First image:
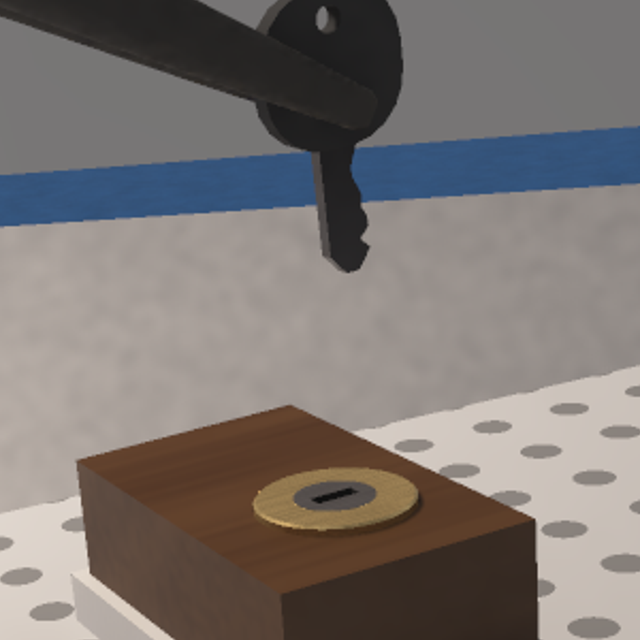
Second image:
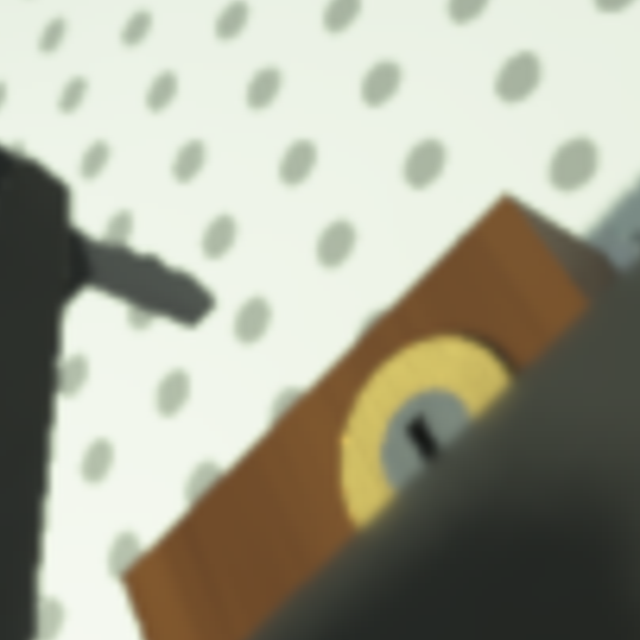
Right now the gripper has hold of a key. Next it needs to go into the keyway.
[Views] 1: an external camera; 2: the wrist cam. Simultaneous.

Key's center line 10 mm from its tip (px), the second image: (136, 275)
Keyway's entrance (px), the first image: (334, 495)
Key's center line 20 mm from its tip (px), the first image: (335, 138)
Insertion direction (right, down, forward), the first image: [0.13, 0.92, 0.36]
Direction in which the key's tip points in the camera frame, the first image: [0.17, 0.91, 0.38]
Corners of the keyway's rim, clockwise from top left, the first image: (309, 499), (350, 487), (359, 492), (318, 504)
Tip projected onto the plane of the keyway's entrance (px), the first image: (363, 495)
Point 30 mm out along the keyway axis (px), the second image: (246, 367)
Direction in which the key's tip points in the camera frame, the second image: [0.65, 0.31, 0.70]
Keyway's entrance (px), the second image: (426, 443)
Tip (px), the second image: (207, 305)
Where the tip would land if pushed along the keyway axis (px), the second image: (430, 405)

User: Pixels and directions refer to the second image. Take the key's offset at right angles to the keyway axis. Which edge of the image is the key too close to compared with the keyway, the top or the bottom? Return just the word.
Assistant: top

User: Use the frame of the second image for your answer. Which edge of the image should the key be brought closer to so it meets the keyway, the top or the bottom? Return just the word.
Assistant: bottom

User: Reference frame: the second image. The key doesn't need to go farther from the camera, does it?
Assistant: No, it doesn't.
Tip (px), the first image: (349, 270)
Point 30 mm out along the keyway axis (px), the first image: (322, 313)

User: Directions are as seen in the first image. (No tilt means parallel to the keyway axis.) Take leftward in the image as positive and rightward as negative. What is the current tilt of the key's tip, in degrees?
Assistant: -2°
